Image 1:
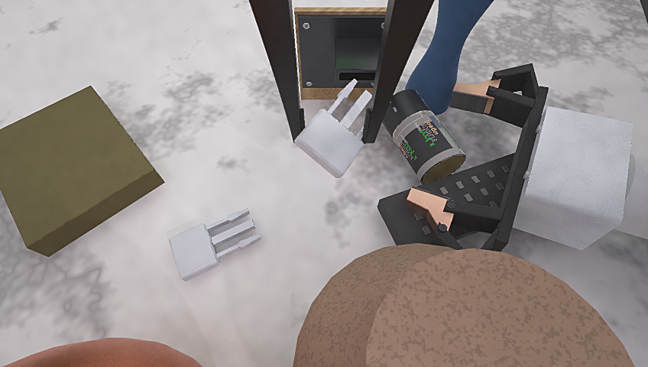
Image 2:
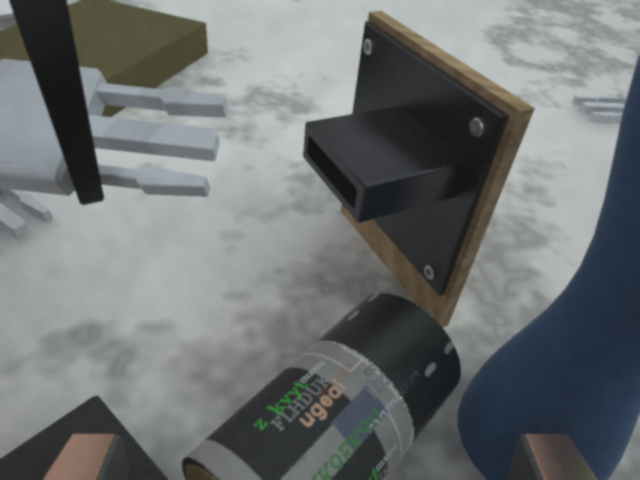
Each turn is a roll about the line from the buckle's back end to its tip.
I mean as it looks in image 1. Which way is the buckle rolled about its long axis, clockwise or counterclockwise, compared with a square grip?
Clockwise
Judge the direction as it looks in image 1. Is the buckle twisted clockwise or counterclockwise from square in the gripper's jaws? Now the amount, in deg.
Clockwise, 25°
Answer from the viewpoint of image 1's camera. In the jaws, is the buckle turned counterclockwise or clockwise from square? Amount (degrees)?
Clockwise, 25°
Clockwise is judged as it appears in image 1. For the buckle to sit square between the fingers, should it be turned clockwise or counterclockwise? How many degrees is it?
Counterclockwise, 25°
